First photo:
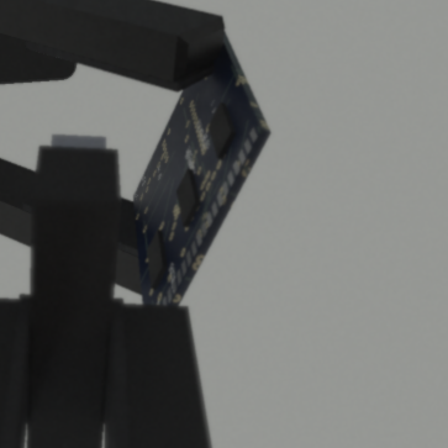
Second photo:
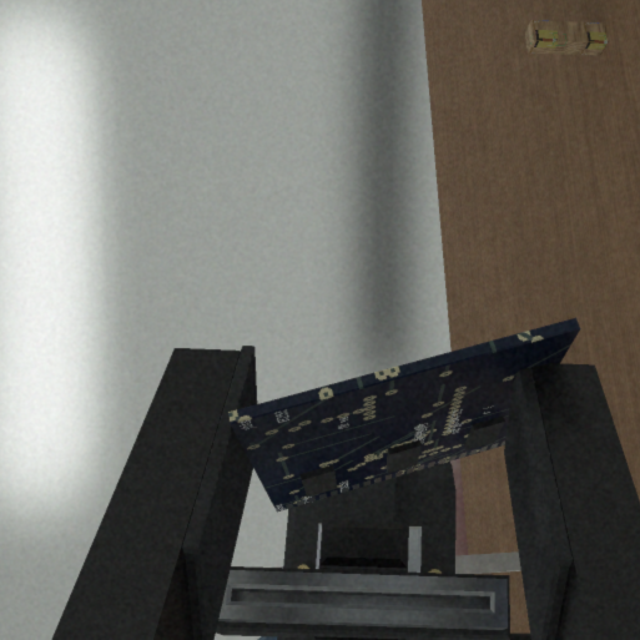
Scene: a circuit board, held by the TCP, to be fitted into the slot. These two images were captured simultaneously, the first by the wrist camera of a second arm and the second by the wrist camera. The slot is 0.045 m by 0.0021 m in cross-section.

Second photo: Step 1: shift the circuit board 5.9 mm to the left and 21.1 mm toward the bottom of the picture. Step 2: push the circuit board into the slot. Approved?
Not yet. Twist the circuit board 18° clockwise, as seen from its tail end. Then make that move, and slide it straight in.
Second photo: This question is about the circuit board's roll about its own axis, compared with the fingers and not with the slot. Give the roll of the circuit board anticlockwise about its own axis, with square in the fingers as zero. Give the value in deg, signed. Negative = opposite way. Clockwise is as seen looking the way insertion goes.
18
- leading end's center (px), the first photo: (204, 248)
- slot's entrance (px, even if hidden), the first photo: (72, 279)
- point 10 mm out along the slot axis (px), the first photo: (73, 247)
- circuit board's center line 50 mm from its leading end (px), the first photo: (177, 126)
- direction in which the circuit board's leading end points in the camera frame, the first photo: [0.01, 0.48, -0.88]
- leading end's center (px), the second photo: (396, 472)
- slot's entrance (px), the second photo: (361, 598)
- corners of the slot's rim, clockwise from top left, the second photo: (231, 587), (490, 595), (490, 609), (230, 600)
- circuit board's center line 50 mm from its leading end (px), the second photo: (407, 386)
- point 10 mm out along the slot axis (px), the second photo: (360, 592)
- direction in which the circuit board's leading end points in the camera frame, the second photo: [-0.05, 0.43, 0.90]
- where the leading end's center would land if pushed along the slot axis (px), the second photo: (396, 476)
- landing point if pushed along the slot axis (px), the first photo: (206, 257)
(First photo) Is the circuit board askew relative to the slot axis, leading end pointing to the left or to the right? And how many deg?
0°
